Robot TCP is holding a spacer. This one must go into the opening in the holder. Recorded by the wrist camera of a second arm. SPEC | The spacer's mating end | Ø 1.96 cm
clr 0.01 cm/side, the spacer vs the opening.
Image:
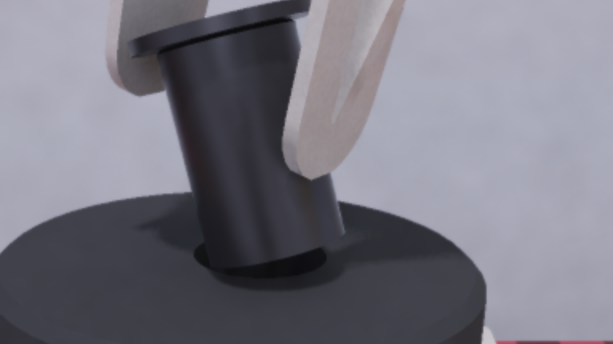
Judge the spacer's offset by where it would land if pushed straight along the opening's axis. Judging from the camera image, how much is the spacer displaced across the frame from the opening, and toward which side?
2 mm toward the right
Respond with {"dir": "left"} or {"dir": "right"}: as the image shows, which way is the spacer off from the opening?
{"dir": "right"}
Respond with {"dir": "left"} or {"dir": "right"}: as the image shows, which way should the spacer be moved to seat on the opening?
{"dir": "left"}
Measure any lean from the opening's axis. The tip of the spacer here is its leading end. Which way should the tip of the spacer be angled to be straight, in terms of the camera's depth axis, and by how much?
Away from the camera, 10.2°
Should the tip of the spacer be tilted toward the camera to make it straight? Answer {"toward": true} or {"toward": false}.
{"toward": false}
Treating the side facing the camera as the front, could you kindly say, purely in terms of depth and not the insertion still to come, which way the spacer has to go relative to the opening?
Toward the back
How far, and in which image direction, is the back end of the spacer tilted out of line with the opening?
15.4° to the left
